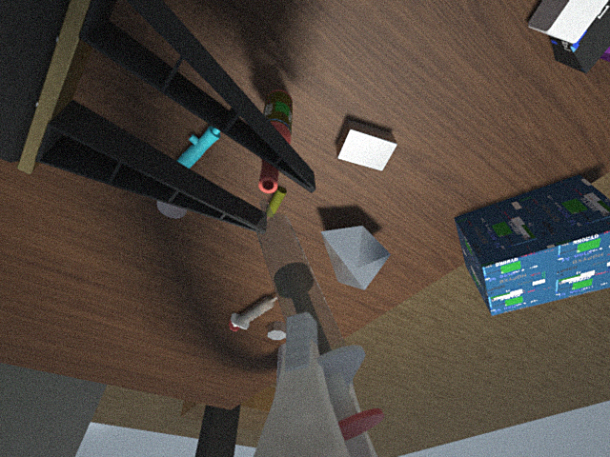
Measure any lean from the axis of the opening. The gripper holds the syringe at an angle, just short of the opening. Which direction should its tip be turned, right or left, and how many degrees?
Right, 18 degrees
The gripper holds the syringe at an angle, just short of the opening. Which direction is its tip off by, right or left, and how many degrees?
Left, 18 degrees
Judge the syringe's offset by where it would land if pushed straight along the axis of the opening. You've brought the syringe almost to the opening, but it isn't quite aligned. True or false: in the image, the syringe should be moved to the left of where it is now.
False
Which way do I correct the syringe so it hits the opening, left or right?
right
